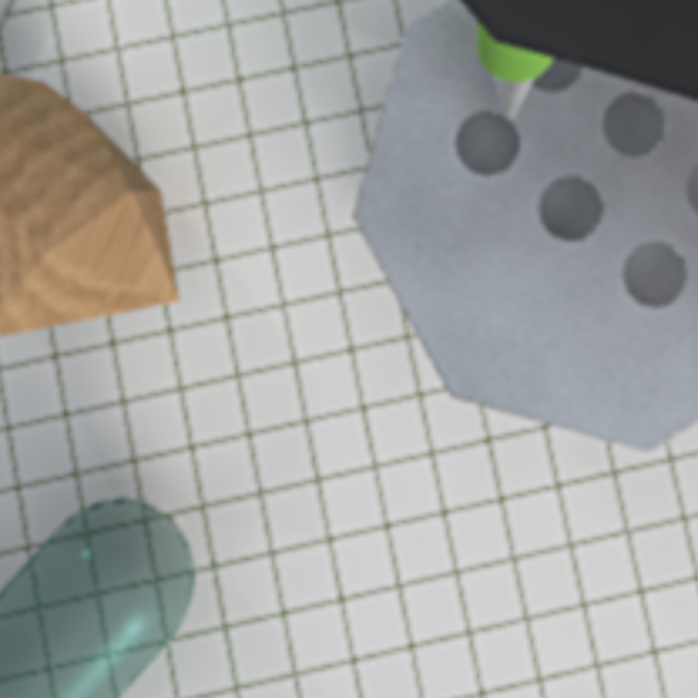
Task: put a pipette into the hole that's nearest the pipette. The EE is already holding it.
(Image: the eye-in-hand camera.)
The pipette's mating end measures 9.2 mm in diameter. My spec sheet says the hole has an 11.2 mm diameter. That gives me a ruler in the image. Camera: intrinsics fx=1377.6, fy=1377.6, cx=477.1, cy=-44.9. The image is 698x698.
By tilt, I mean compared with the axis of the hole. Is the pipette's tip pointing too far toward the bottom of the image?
Yes
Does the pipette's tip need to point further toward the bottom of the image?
No
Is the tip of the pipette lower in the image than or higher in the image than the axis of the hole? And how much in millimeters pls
Higher, 4.8 mm
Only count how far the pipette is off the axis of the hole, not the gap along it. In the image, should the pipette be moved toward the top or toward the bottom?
Bottom
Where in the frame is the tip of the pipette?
(509, 114)
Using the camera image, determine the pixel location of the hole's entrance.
(487, 143)
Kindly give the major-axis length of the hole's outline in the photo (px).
65 px
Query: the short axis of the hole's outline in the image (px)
64 px
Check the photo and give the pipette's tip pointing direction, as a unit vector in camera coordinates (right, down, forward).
[-0.01, 0.46, 0.89]
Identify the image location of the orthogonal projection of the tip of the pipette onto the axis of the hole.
(488, 143)
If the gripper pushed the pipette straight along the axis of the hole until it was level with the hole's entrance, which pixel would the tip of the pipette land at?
(509, 115)
